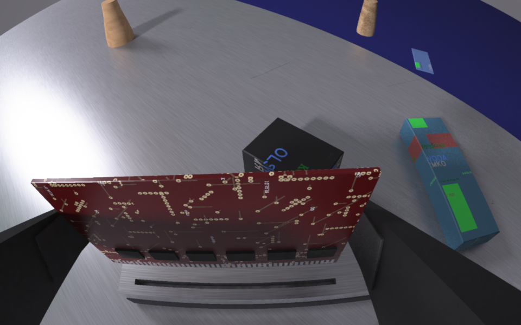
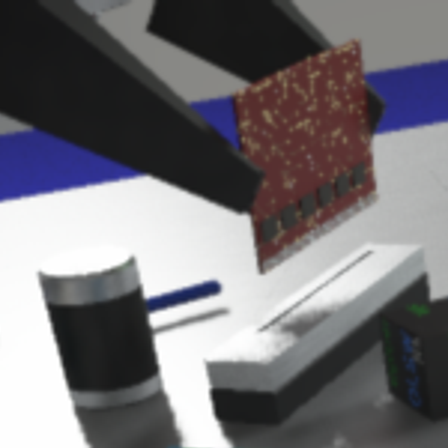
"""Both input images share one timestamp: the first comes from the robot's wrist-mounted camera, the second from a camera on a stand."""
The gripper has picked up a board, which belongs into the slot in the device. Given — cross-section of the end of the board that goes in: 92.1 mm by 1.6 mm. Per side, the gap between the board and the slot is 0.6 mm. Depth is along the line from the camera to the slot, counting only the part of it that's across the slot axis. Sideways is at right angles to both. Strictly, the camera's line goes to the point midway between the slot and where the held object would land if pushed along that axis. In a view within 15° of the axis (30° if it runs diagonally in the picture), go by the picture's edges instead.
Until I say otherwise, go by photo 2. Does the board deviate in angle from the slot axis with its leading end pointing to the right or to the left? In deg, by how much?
left, 1°
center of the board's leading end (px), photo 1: (218, 265)
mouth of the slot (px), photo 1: (231, 286)
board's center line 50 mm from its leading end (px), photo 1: (187, 197)
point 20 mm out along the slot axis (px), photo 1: (225, 273)
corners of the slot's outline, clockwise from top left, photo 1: (137, 279), (333, 278), (333, 284), (136, 284)
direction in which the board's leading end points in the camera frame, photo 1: [0.04, 0.64, 0.77]
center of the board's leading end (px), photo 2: (322, 235)
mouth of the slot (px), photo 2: (317, 289)
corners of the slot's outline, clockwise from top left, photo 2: (254, 332), (367, 251), (373, 251), (262, 332)
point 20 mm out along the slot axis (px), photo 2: (309, 235)
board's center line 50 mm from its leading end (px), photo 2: (302, 90)
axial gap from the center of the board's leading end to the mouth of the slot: 18.9 mm
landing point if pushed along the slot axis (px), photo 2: (330, 287)
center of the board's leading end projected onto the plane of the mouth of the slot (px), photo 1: (225, 278)

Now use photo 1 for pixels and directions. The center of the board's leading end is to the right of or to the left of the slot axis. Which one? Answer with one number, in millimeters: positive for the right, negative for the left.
-0.9

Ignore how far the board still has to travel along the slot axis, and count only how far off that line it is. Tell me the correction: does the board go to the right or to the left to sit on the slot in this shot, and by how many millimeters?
To the right, 0.9 millimeters
